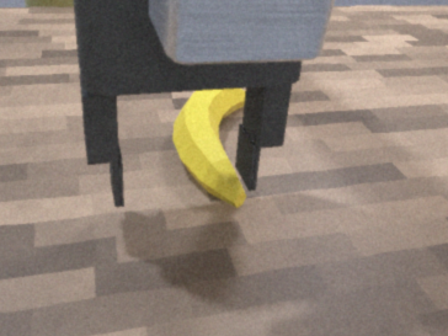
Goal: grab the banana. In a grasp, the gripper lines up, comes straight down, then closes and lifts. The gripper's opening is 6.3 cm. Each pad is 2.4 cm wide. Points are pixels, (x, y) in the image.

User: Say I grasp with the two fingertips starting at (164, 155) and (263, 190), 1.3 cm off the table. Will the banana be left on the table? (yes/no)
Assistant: yes
